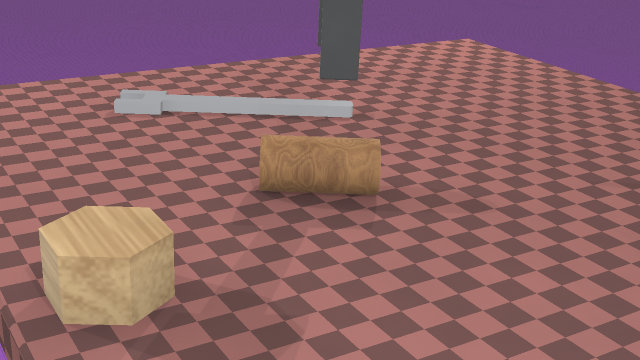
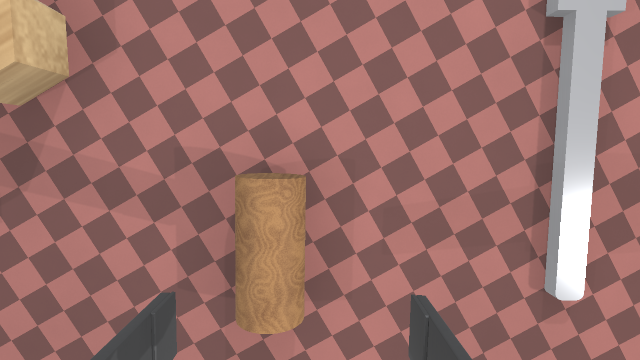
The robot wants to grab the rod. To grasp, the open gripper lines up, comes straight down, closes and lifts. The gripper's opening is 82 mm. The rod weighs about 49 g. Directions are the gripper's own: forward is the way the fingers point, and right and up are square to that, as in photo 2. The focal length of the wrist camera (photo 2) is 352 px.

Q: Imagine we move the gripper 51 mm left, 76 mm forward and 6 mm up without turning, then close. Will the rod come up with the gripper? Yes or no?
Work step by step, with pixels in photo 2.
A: Open fingertips: (138, 244) and (285, 246)
Their height above the table: 8 mm
Way in: a finger hits the rod at (280, 284).
Answer: No

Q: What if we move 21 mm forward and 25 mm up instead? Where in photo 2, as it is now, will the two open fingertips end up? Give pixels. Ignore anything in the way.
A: (195, 236) and (398, 239)

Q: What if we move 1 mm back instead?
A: (175, 324) and (410, 326)

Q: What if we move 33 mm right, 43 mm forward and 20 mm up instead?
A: (283, 237) and (457, 239)

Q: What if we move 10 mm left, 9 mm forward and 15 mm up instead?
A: (157, 271) and (377, 274)
